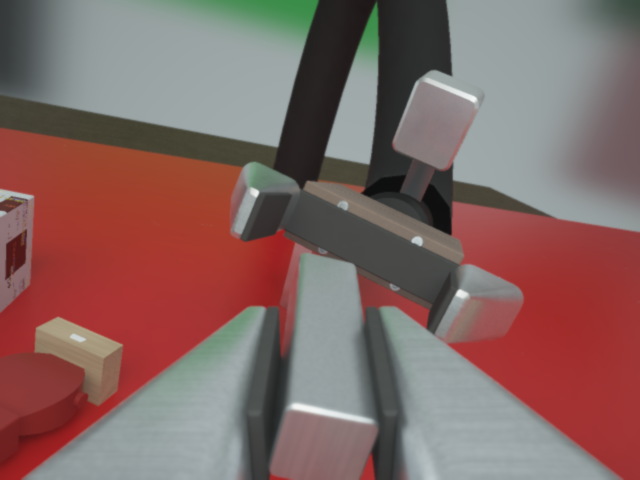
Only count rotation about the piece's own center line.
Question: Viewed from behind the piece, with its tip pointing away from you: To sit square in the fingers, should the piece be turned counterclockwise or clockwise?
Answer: Counterclockwise
